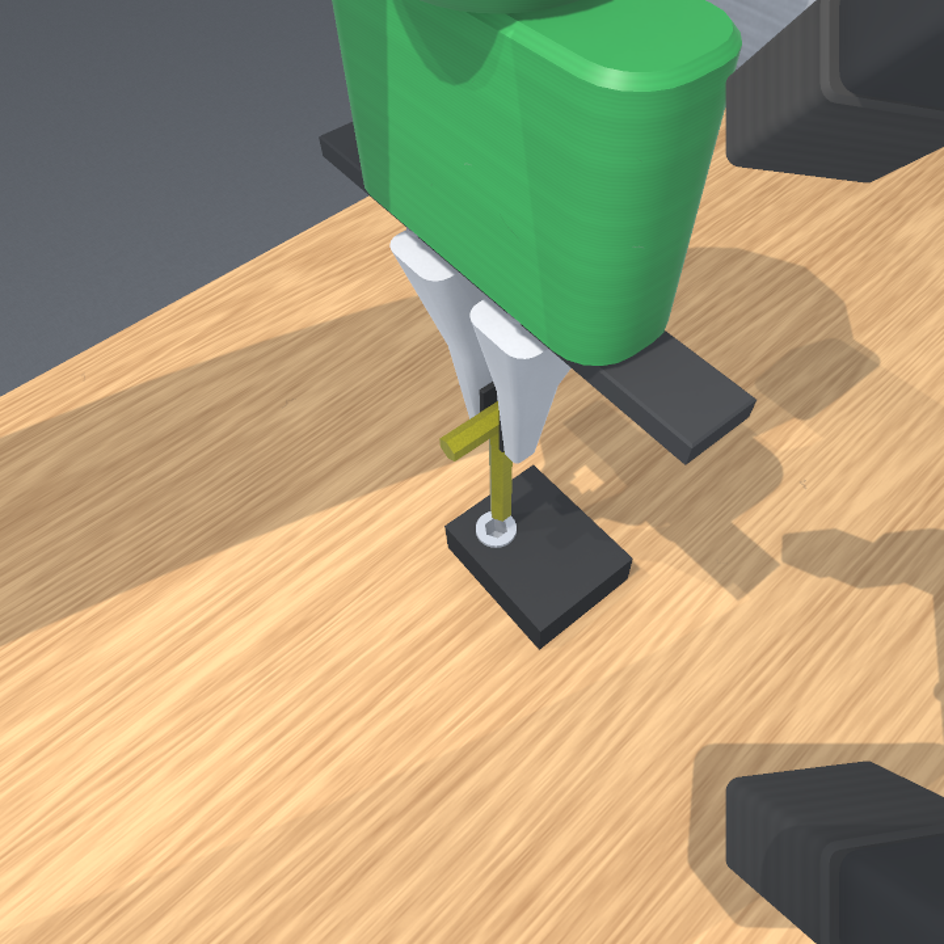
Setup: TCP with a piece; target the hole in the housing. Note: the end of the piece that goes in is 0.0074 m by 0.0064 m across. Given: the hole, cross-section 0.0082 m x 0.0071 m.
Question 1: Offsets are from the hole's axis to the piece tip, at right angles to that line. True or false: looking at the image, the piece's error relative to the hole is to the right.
True

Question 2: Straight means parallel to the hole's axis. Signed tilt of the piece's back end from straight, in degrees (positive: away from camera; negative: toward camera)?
-2°

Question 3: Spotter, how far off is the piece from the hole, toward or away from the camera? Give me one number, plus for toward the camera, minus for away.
-1.4 mm
